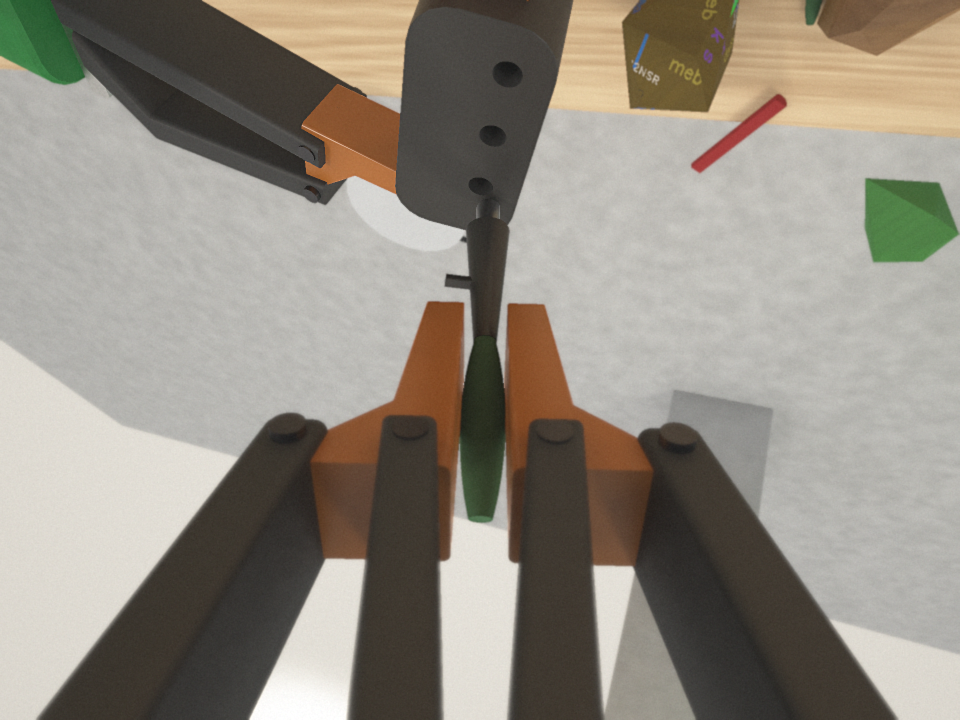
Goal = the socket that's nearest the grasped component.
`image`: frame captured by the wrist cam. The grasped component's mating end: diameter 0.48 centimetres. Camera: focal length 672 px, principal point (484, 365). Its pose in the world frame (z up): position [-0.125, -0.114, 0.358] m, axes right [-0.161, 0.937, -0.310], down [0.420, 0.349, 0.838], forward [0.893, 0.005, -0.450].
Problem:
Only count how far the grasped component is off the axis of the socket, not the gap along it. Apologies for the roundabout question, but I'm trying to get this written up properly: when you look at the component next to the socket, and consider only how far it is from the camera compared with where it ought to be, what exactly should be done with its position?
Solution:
Move it closer to the camera
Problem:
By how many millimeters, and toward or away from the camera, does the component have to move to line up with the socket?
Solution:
3.9 mm toward the camera.
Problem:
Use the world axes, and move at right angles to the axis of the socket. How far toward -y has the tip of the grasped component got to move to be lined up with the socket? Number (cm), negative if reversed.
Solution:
+0.25
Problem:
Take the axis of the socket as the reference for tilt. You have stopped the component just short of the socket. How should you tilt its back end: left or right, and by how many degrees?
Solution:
Left, 9°
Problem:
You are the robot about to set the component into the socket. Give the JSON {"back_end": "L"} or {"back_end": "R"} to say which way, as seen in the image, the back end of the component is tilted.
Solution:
{"back_end": "R"}
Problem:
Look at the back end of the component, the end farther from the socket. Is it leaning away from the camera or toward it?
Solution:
Toward it
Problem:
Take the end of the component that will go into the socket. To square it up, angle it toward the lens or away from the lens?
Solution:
Toward the lens
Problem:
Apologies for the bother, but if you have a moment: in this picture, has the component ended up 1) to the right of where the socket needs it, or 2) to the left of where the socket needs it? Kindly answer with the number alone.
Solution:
1
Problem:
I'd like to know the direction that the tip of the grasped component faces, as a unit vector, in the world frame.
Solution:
[0.05, -0.28, -0.96]
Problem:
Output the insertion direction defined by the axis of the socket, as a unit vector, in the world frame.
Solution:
[0.01, -0.12, -0.99]
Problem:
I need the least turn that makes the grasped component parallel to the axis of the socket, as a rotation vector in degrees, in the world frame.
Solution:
[9, 3, 0]
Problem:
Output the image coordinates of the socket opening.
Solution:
(480, 186)
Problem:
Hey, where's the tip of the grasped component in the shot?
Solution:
(488, 206)
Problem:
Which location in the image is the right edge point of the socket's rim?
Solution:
(492, 189)
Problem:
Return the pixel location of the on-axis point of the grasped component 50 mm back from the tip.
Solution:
(482, 430)
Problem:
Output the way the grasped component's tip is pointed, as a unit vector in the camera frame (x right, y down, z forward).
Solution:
[0.02, -0.88, 0.48]
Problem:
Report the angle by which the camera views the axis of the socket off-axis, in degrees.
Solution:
49°
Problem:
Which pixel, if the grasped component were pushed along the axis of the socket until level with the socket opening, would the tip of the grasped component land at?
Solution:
(489, 201)
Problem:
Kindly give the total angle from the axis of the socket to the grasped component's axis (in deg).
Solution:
10°
